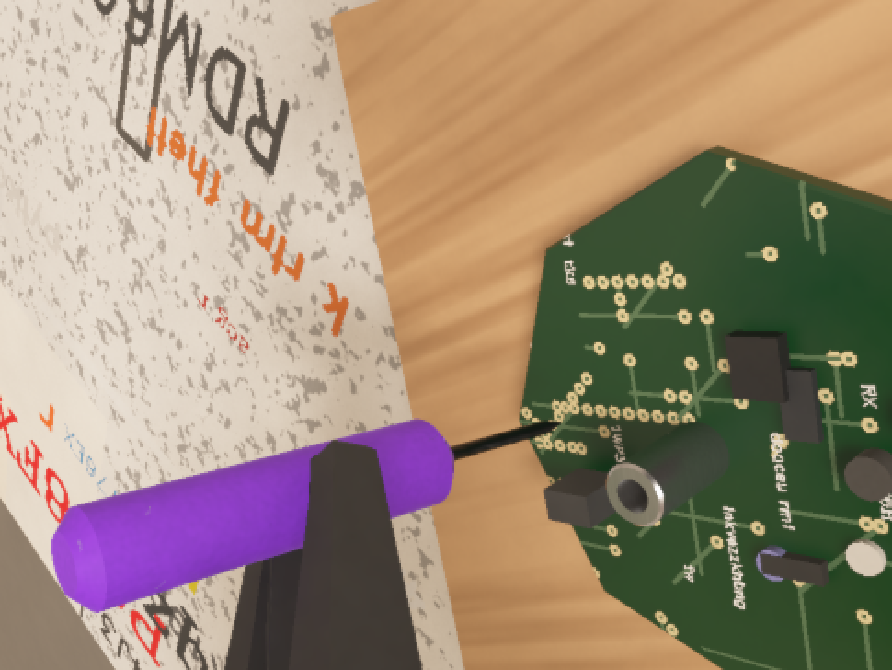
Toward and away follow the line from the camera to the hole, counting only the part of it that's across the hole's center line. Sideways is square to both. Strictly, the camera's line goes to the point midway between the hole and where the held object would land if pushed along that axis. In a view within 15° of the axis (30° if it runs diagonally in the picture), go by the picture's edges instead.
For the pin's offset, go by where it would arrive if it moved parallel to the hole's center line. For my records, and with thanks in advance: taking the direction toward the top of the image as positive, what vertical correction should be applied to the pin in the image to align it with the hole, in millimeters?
-12.7 mm
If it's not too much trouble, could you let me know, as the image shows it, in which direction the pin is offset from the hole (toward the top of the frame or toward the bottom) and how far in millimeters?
Toward the top of the frame, 12.7 mm
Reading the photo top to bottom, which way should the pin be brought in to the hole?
Toward the bottom
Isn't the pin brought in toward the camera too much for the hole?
No
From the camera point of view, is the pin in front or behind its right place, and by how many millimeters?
Behind, 3.6 mm
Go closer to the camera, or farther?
Closer.
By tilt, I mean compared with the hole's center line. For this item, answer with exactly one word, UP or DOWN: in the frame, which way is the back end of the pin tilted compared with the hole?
UP
